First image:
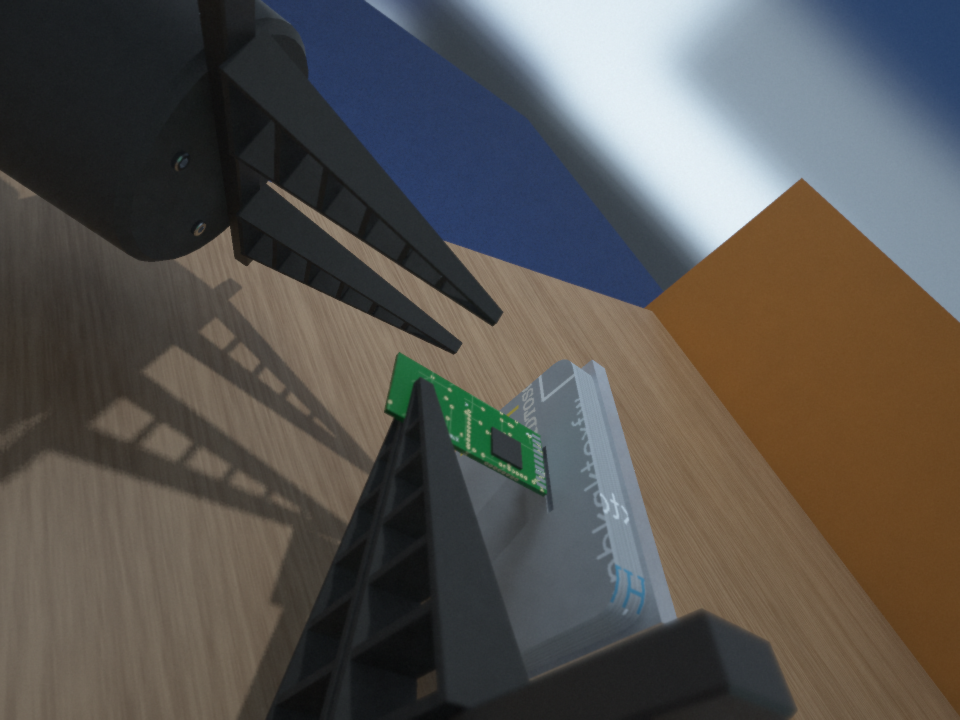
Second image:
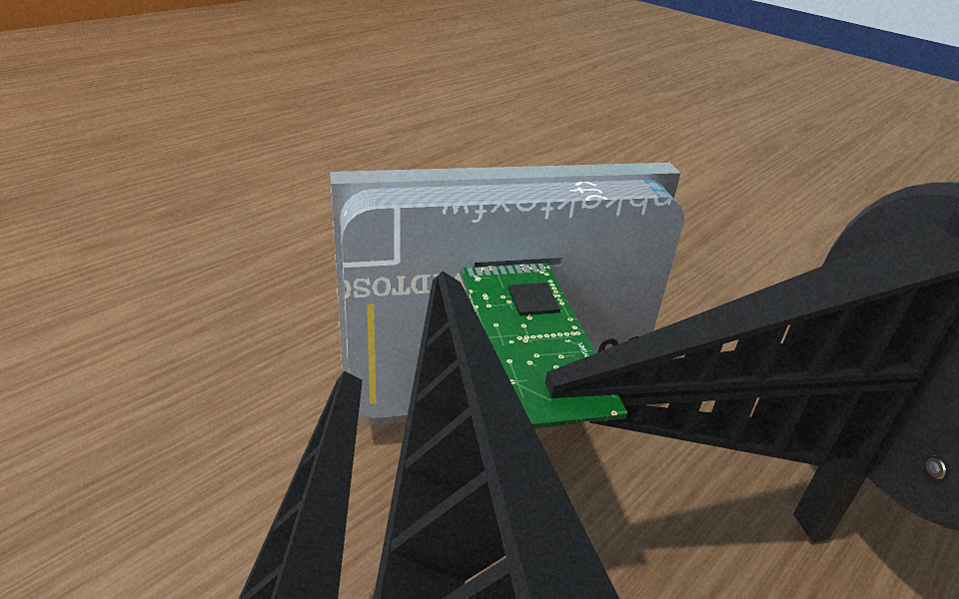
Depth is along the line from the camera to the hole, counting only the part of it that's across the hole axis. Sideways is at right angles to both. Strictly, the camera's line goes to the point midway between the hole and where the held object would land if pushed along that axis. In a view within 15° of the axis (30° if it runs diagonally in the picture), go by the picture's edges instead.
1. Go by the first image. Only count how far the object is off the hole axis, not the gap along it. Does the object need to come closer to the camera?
Yes.
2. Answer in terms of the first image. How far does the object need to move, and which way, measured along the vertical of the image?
2.7 mm toward the bottom
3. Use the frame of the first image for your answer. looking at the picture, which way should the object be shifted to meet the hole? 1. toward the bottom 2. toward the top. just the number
1
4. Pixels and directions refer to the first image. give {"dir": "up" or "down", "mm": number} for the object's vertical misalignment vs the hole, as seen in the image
{"dir": "up", "mm": 2.7}
